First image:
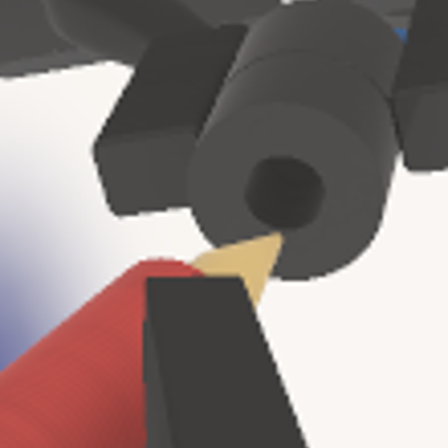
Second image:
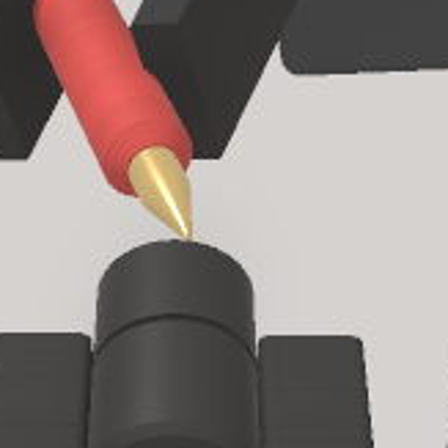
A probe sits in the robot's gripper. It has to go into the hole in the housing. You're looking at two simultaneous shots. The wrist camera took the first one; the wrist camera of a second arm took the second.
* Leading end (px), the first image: (277, 239)
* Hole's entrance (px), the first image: (284, 193)
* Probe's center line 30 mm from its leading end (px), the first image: (60, 429)
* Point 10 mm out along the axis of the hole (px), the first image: (263, 251)
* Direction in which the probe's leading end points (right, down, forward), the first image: [0.59, -0.35, 0.72]
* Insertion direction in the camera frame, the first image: [0.32, -0.40, 0.86]
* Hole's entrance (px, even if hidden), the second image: (175, 298)
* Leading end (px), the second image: (188, 237)
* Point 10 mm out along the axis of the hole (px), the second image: (176, 230)
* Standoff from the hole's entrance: 10 mm
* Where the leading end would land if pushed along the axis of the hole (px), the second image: (188, 304)
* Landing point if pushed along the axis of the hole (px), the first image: (297, 180)
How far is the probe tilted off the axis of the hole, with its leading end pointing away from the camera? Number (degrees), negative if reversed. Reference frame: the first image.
-5
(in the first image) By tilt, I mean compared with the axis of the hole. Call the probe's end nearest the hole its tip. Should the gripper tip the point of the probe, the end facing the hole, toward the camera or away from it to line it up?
Away from it
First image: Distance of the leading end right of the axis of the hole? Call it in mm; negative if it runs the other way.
1
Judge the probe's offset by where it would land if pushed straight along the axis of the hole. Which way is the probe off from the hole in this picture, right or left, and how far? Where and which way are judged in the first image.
Right, 1 mm
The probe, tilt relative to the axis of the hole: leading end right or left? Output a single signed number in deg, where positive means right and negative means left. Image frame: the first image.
17
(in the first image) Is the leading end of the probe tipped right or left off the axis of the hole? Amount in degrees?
Right, 17 deg
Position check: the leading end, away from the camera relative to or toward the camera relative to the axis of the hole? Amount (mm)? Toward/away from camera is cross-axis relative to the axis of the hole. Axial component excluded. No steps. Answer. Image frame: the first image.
Toward, 1 mm
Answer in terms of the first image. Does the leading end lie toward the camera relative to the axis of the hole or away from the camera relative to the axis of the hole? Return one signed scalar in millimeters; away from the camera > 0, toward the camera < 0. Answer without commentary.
-1
